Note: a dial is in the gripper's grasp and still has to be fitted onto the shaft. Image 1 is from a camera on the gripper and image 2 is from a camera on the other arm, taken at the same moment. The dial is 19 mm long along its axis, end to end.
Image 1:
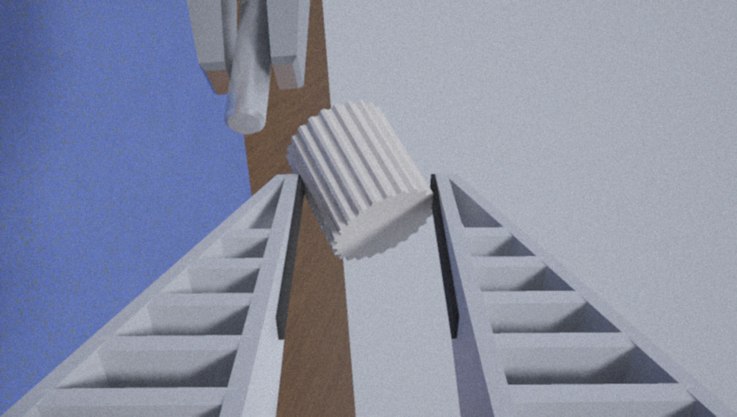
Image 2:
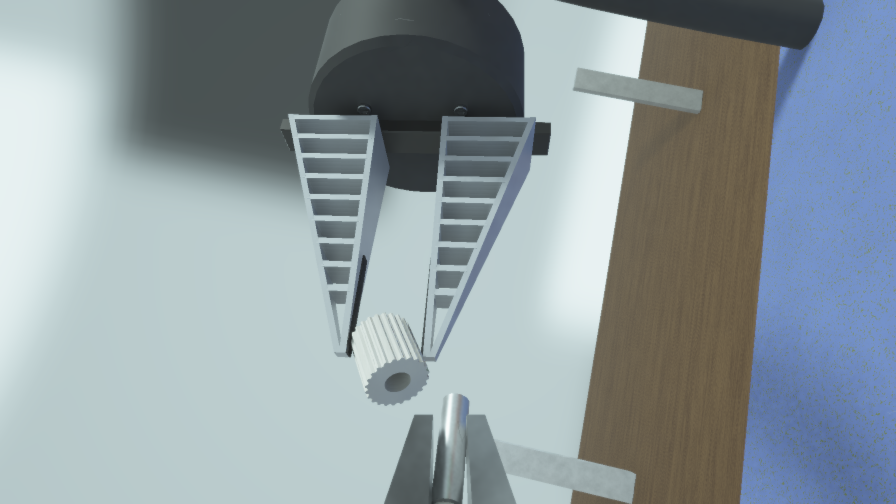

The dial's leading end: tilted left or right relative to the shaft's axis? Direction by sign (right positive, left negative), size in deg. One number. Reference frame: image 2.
25

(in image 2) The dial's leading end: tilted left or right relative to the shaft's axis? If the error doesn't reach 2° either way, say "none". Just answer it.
Right

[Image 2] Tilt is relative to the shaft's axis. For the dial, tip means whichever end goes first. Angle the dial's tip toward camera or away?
away

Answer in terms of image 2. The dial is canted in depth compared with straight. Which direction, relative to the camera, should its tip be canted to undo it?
Away from the camera
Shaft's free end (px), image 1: (244, 123)
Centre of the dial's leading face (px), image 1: (336, 139)
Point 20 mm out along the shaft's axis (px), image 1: (231, 220)
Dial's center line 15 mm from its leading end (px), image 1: (374, 206)
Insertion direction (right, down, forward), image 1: [-0.01, -0.84, 0.55]
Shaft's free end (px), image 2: (456, 399)
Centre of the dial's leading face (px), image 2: (397, 382)
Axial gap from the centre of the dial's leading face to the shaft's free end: 4.1 mm
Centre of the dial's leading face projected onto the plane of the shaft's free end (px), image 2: (395, 394)
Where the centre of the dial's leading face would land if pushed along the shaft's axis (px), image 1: (336, 120)

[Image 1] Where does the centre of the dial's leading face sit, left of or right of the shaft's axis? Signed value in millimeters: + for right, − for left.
16.0

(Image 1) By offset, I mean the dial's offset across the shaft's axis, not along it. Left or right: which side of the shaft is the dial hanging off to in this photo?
right
